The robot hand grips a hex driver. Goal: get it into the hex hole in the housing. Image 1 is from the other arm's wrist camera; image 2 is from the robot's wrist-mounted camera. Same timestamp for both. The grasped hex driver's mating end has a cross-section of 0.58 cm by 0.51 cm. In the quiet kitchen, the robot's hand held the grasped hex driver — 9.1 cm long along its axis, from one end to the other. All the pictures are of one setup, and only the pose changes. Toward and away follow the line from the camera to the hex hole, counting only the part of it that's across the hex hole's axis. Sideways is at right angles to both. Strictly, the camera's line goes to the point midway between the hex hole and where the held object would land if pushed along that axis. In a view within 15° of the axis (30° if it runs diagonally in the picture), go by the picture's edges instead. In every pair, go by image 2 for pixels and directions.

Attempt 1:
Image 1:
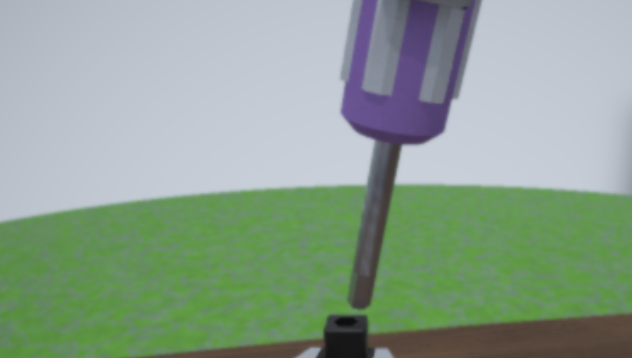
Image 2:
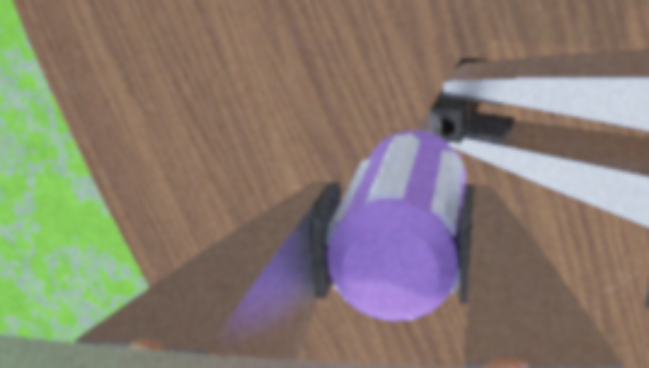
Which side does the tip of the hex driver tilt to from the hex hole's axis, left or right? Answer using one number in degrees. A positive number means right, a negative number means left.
-4

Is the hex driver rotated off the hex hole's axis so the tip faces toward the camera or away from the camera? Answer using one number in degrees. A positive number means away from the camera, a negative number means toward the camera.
14
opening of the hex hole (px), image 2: x=445, y=127
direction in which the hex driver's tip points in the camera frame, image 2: [0.02, -0.37, 0.93]
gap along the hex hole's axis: 3 mm

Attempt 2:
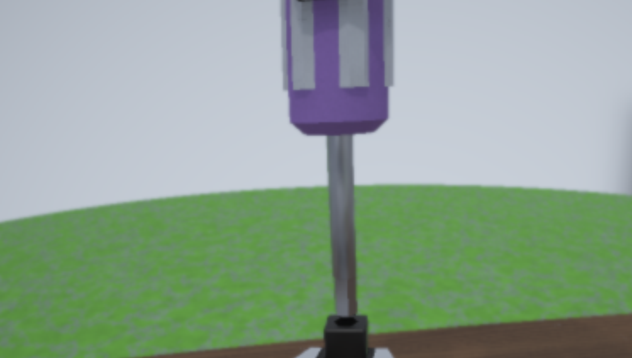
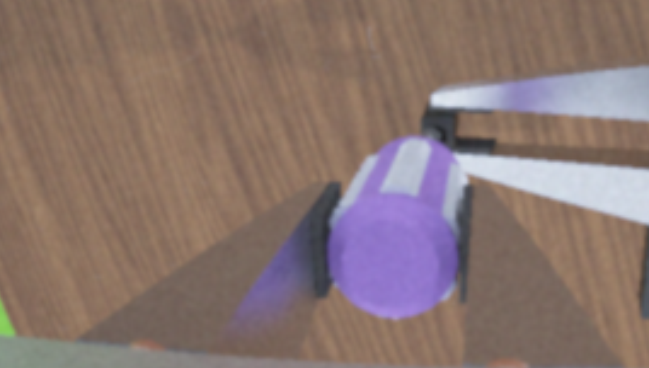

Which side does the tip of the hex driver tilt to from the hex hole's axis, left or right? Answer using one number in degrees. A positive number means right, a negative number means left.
0

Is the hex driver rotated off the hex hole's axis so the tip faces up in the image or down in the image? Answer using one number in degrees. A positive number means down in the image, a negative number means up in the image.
0
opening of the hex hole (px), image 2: x=437, y=135
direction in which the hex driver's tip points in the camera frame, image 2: [0.02, -0.31, 0.95]
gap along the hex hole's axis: 1 mm

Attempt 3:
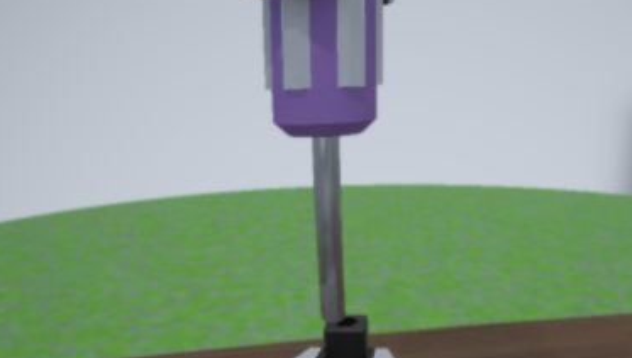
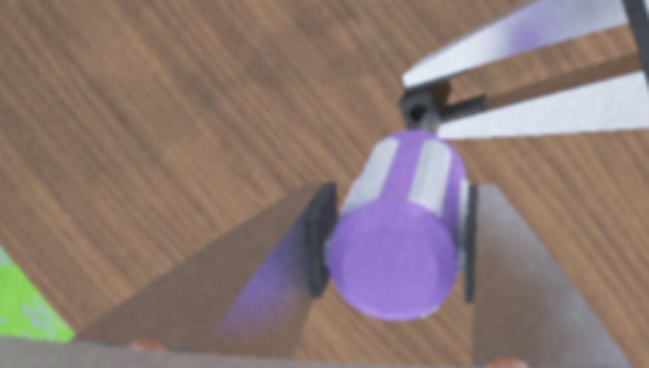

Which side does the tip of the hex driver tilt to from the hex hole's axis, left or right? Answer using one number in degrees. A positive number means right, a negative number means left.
-1

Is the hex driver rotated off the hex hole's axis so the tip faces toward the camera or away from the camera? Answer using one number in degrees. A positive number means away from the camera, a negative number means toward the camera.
2
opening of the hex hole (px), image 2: x=419, y=113
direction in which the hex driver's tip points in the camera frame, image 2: [0.02, -0.37, 0.93]
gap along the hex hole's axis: 2 mm

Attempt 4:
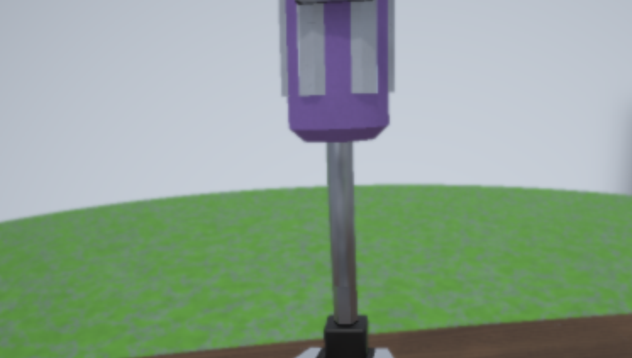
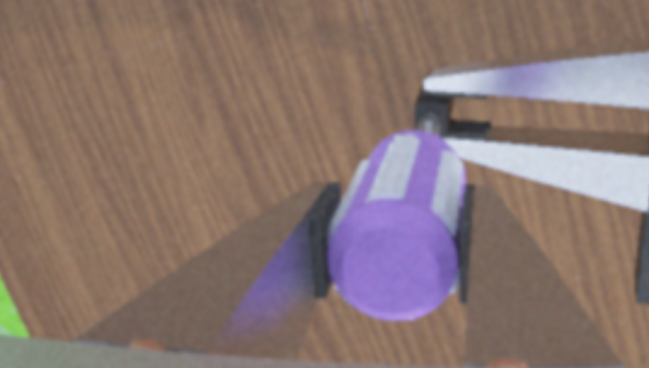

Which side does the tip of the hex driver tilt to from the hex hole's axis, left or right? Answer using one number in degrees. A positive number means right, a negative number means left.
0

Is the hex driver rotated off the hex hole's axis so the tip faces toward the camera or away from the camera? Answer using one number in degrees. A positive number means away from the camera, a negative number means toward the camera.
0
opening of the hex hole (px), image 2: x=430, y=121
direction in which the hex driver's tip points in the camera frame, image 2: [0.02, -0.37, 0.93]
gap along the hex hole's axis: 0 mm

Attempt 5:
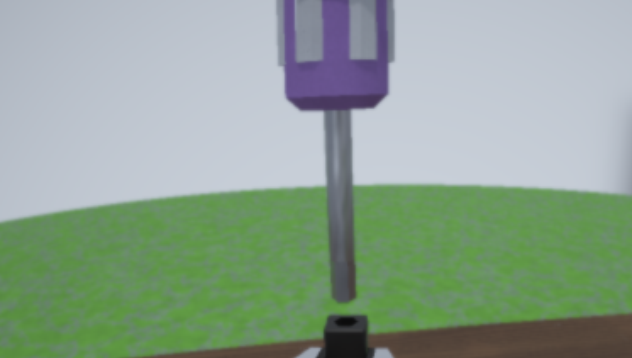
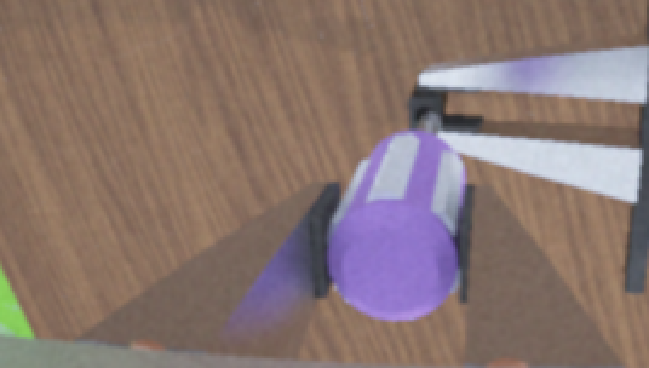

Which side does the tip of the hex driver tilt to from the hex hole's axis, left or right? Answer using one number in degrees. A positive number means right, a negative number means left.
0

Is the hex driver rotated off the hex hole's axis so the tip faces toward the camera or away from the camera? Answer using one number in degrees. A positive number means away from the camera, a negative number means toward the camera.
0
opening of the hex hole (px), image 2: x=424, y=115
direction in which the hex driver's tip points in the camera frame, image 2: [0.02, -0.37, 0.93]
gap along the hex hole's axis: 7 mm

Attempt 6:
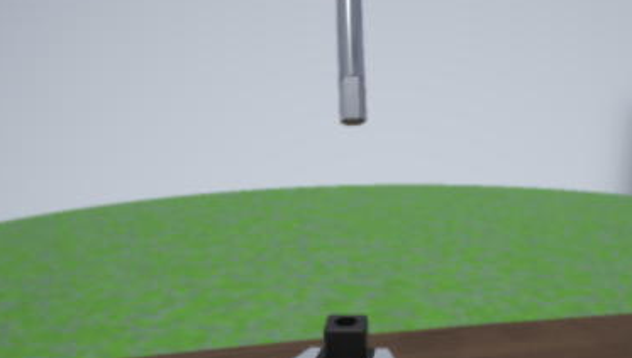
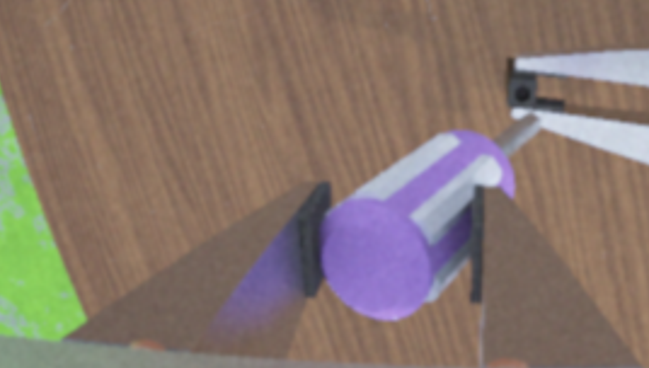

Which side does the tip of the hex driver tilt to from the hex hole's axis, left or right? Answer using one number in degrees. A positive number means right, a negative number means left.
21

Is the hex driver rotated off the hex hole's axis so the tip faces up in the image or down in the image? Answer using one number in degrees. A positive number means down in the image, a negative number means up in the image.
-2
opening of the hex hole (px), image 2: x=522, y=94
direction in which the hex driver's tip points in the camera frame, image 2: [0.37, -0.36, 0.86]
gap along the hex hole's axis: 47 mm
